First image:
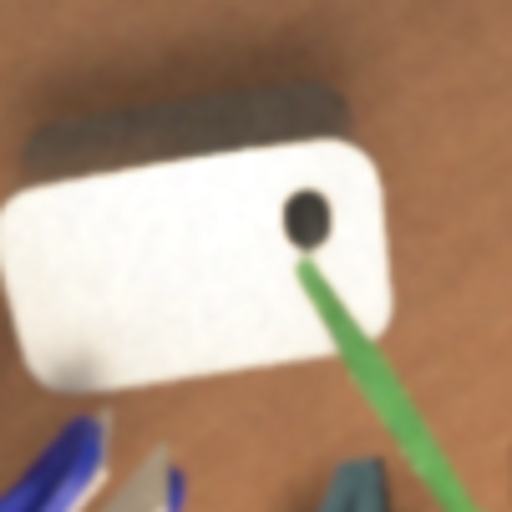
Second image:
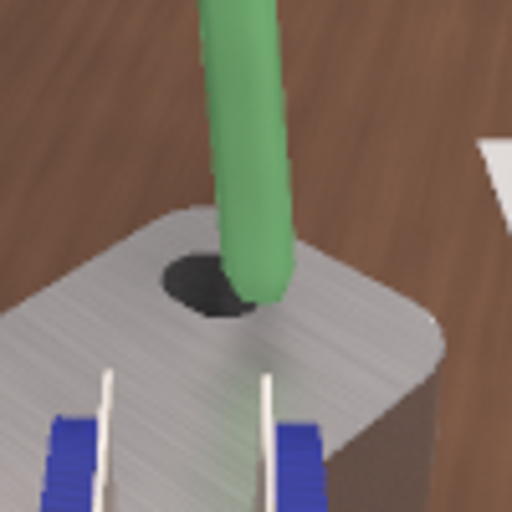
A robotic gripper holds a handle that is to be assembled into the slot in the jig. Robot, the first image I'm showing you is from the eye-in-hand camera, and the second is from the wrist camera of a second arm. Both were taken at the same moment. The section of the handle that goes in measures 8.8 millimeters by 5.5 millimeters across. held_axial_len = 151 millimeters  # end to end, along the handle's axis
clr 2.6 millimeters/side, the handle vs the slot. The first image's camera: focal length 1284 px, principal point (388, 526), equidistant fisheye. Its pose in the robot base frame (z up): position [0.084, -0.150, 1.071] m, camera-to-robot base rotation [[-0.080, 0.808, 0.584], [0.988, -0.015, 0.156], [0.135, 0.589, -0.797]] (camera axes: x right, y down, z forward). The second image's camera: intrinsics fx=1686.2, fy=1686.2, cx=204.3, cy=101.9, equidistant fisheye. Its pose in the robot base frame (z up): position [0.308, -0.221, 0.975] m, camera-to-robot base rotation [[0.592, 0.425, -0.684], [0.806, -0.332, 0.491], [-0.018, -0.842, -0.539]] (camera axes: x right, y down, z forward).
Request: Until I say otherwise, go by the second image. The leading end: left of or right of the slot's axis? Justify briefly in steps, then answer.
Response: Leading end at (261, 296), slot at (214, 284)
Gap along the axis ≈ 4.0 mm
Pushed straight in, it lands at (261, 323)
Its miss has a component of 47.1 px right
Scale that way ≈ 8.28 px/mm
Offset = 47.1 / 8.28 = 5.7 mm
Final answer: right

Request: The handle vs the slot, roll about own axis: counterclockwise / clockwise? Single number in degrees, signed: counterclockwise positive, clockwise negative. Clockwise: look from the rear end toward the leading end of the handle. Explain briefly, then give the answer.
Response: Across its leading end, its midline runs from (240, 294) to (282, 299)
Matched to the slot, that would run from (245, 291) to (278, 302)
So it's rolled about 23° counterclockwise
Final answer: 23

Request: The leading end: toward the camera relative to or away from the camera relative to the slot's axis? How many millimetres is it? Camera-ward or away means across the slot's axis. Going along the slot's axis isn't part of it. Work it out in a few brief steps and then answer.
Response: The second image: leading end at (261, 296), slot at (214, 284)
The first image: leading end at (306, 272), slot at (306, 219)
Let g be the gap along the axis, d the offset away from the second image's camera, and s the offset to the right in the second image
s ≈ 5.7 mm
In the second image it looks -1.5 mm out along the axis: 0.78 g + 0.63 d - 0.01 s = -1.5
In the first image it looks 9.9 mm out along the axis: 0.39 g - 0.58 d + 0.71 s = 9.9
Solving: g = 4.1 mm, d = -7.3 mm
Final answer: toward, 7.3 mm

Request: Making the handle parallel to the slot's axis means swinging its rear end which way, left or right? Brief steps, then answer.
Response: Leading end at (261, 296)
30 mm back along its center line: (241, 57)
If it were straight, that would be at (261, 80)
The difference has a component of 19.7 px left
At about 9.17 px/mm, that's 19.7 / 9.17 = 2.1 mm
Its rear end leans asin(2.1 / 30) = 4° that way, so its leading end points right
Final answer: right

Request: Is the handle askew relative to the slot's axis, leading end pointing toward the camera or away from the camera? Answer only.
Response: toward
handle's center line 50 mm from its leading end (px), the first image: (355, 347)
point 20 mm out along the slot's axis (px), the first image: (315, 262)
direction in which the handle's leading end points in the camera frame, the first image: [-0.21, -0.41, 0.89]
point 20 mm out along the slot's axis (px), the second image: (211, 149)
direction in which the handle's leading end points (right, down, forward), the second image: [0.09, 0.93, 0.36]
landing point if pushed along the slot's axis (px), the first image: (305, 264)

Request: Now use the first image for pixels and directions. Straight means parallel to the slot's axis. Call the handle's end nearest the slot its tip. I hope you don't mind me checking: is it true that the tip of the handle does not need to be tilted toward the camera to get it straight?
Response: No

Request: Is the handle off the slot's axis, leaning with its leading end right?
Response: no
